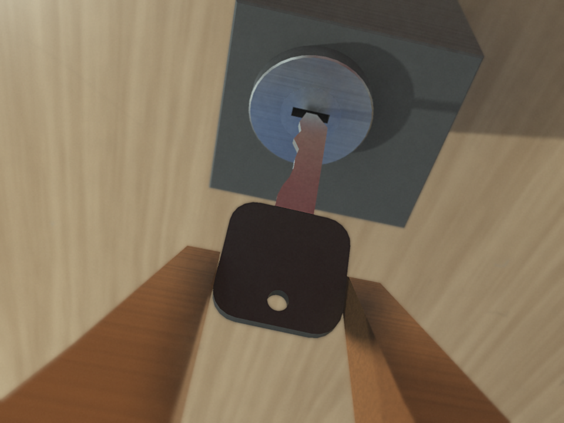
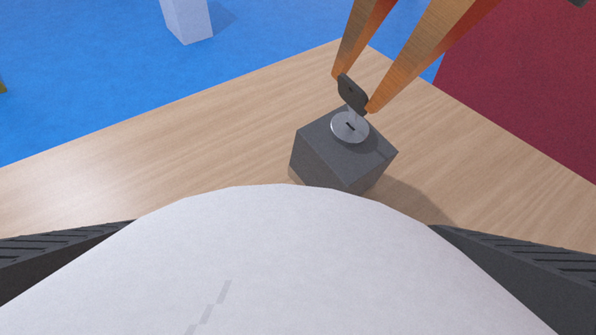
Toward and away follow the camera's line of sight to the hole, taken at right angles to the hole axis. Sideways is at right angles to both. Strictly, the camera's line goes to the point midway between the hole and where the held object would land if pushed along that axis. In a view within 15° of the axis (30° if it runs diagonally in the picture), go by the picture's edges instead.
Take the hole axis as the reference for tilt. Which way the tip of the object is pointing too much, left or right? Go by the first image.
It points too much to the right.
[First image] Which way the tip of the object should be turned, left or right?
It should be turned to the left.
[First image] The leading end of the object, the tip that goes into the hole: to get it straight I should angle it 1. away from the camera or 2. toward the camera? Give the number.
1
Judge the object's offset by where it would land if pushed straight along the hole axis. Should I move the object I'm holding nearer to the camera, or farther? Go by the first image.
I should move it farther.
